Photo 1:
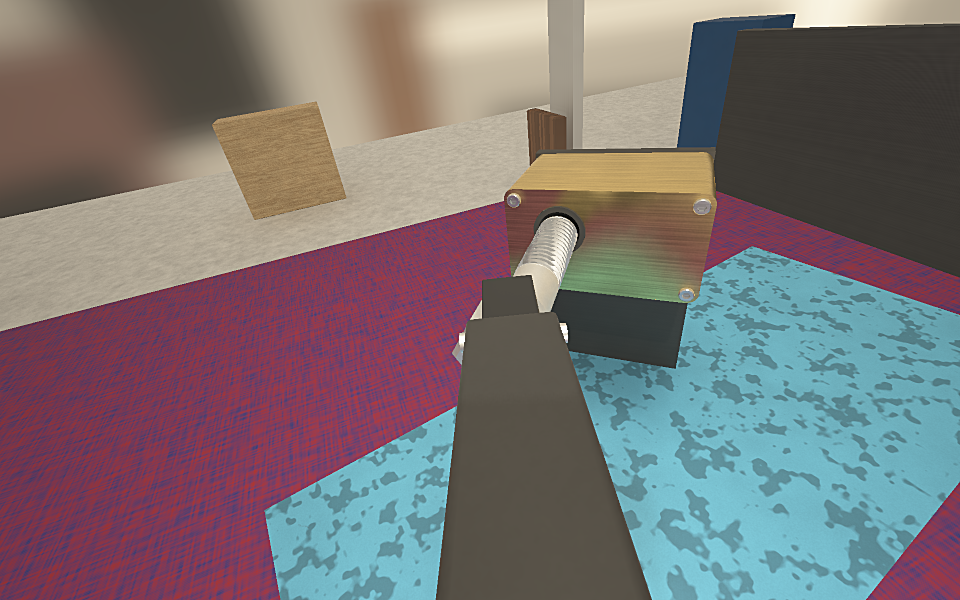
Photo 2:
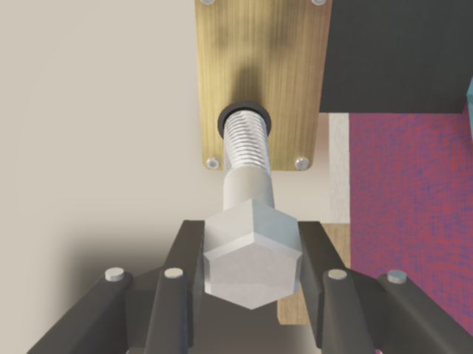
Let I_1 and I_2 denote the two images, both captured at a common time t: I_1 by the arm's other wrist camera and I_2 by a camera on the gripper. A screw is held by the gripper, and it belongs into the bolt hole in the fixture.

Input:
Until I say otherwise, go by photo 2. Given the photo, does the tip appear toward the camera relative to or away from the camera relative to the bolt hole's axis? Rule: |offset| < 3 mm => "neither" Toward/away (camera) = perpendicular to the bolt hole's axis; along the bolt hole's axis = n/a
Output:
neither
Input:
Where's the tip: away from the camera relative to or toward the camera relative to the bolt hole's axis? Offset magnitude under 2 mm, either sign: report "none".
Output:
none
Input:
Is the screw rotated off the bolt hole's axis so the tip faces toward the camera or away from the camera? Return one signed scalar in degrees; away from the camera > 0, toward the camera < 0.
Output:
+2
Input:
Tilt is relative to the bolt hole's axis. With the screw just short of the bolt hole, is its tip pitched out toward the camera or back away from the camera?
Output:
Back away from the camera
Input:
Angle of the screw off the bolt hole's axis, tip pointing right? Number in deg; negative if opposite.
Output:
-1
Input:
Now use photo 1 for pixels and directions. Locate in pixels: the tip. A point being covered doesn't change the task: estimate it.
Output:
(557, 233)
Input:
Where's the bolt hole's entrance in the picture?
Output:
(558, 231)
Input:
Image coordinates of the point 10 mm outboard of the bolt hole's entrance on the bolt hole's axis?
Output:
(553, 240)
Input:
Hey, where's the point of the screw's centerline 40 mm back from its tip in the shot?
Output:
(538, 277)
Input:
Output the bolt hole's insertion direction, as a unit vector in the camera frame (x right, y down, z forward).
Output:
[0.38, -0.56, 0.74]
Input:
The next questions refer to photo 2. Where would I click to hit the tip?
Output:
(244, 127)
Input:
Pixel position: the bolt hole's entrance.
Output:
(244, 125)
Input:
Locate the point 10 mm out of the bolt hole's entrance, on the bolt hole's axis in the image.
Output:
(244, 137)
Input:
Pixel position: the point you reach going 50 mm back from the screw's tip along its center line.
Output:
(248, 192)
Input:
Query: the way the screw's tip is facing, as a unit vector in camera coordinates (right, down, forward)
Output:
[-0.01, -0.59, 0.81]
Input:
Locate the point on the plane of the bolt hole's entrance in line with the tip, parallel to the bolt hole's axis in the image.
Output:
(244, 125)
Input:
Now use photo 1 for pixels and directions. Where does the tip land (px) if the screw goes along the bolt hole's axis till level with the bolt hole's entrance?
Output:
(558, 232)
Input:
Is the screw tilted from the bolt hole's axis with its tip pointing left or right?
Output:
Left
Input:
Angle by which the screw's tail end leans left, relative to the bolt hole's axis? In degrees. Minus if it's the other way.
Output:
-2
